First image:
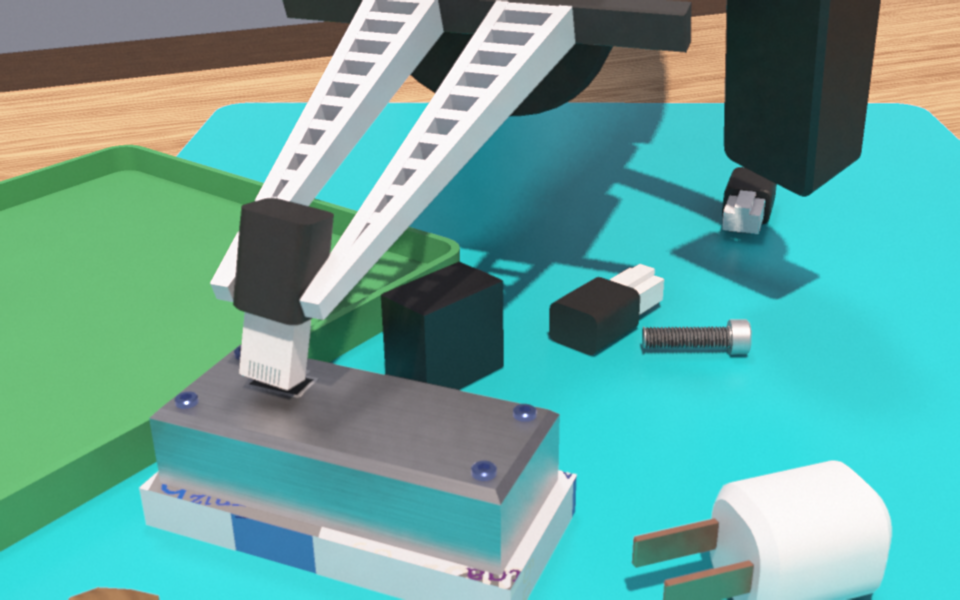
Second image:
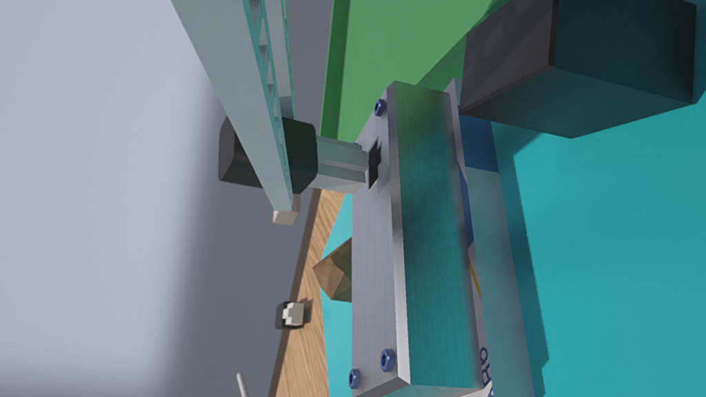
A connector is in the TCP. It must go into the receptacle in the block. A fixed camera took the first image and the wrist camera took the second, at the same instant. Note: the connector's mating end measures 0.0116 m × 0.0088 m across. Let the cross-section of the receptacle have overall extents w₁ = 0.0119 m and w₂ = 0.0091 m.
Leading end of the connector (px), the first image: (272, 377)
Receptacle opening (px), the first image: (281, 382)
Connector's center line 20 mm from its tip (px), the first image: (280, 286)
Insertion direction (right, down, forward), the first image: [0.01, 0.89, 0.45]
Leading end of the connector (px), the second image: (358, 170)
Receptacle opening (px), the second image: (373, 164)
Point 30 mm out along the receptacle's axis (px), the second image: (259, 143)
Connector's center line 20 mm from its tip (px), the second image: (288, 156)
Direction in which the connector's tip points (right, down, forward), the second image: [0.87, 0.15, 0.47]
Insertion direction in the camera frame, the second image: [0.95, 0.15, 0.28]
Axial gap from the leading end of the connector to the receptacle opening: 3 mm
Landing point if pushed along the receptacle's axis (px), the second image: (368, 172)
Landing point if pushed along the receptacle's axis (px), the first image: (273, 390)
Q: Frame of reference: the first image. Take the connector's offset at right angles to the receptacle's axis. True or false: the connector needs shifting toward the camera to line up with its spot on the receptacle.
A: False
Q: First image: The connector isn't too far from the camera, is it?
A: No, it isn't.
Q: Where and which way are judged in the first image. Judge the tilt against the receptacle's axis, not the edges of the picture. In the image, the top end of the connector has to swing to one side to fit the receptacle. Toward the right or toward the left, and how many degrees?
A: Toward the left, 11°
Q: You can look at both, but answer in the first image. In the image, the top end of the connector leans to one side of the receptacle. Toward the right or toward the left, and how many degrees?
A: Toward the right, 11°
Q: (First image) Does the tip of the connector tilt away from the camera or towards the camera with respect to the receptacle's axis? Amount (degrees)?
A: Towards, 5°
